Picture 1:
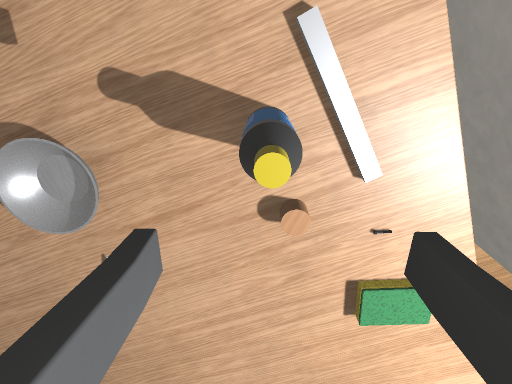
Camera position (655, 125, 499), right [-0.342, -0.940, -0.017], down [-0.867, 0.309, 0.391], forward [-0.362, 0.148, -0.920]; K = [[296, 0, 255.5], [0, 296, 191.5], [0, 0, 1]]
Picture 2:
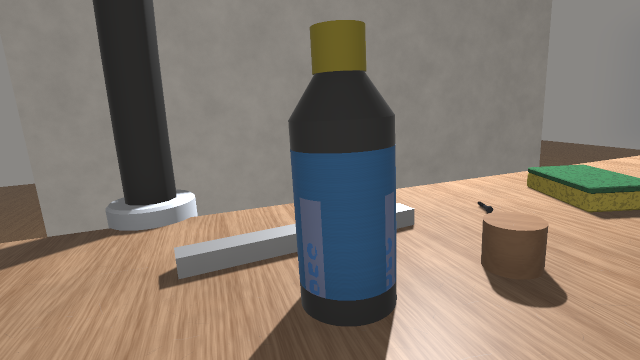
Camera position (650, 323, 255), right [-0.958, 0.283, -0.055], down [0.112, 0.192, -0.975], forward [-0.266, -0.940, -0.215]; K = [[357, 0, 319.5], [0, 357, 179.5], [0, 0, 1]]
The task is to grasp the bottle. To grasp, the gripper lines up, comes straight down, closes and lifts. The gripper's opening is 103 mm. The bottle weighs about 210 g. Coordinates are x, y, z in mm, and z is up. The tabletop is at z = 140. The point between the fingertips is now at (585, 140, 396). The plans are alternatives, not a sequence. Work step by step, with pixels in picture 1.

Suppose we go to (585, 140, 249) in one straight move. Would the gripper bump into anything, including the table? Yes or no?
Path of the gripper's tip: (283, 252) to (272, 154)
Height above the table: 256 mm to 109 mm
Nothing is in the way.
Answer: No

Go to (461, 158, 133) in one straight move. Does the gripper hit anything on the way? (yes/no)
Path of the gripper's tip: (283, 252) to (285, 217)
Height above the table: 256 mm to -7 mm
After 228 mm, the body of the gripper hits the bottle at (286, 181).
Answer: yes

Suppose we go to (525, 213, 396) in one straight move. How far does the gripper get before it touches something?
Path of the gripper's tip: (283, 252) to (187, 380)
Height above the table: 256 mm to 256 mm
Nothing is in the way.
Answer: All the way

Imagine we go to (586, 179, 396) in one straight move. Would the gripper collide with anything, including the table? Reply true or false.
Path of the gripper's tip: (283, 252) to (197, 275)
Height above the table: 256 mm to 256 mm
Nothing is in the way.
Answer: false

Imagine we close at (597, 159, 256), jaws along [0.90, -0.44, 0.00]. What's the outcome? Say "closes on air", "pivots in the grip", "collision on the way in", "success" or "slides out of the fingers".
Open fingertips: (242, 205) and (253, 87)
Their height above the table: 116 mm
Way in: clear.
The fingers overlap it by 35 mm from their tips.
They meet a corner or a slope.
That's too steep for friction to hold.
Answer: slides out of the fingers
